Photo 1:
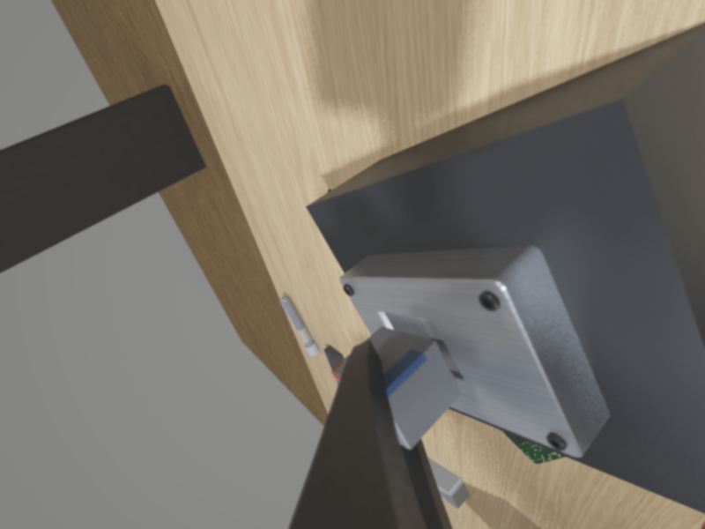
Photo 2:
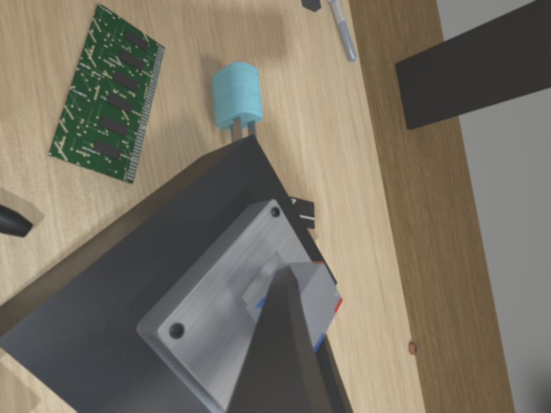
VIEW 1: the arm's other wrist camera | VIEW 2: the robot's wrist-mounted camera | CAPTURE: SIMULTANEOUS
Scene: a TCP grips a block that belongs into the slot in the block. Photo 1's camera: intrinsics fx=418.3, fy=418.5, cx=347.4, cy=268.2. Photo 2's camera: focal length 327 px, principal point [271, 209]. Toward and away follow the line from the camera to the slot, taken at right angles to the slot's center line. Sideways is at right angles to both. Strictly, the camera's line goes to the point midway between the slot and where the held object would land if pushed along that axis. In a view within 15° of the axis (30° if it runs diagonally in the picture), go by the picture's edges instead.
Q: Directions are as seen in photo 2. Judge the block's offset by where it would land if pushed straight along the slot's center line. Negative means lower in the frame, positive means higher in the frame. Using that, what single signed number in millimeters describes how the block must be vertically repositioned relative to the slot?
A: +5.0 mm
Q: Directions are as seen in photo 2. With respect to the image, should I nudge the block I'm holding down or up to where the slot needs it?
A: up
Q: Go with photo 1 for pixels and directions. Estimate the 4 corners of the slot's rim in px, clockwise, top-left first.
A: [381, 314], [431, 322], [459, 376], [407, 360]
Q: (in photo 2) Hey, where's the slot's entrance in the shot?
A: [272, 290]
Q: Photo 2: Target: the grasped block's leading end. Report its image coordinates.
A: [273, 302]
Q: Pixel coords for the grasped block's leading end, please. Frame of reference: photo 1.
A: [420, 357]
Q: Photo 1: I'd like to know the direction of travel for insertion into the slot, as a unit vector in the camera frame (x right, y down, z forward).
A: [0.73, -0.55, 0.41]
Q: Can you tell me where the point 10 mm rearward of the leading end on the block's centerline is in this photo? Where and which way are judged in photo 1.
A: [399, 376]
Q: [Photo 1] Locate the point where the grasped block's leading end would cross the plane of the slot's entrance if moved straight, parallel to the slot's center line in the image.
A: [430, 346]
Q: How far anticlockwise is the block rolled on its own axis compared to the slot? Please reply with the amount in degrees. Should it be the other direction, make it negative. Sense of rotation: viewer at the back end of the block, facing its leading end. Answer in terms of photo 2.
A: -3
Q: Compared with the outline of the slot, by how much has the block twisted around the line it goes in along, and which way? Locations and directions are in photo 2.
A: Clockwise, 3°.
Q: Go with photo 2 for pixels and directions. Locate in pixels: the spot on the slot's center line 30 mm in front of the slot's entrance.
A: [327, 292]
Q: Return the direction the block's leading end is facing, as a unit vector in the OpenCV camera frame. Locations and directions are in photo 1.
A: [0.73, -0.55, 0.41]
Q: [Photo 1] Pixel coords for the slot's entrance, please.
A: [417, 343]
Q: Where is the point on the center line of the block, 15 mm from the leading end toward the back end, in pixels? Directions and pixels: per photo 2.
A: [300, 303]
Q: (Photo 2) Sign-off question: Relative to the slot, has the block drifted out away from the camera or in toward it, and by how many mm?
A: In toward the camera, 4.6 mm
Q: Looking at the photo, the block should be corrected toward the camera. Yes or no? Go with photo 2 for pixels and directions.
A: No
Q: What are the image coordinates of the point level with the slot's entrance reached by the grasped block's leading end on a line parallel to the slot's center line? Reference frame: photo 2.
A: [264, 301]
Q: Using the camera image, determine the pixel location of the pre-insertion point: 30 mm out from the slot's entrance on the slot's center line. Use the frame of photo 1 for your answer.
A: [355, 401]
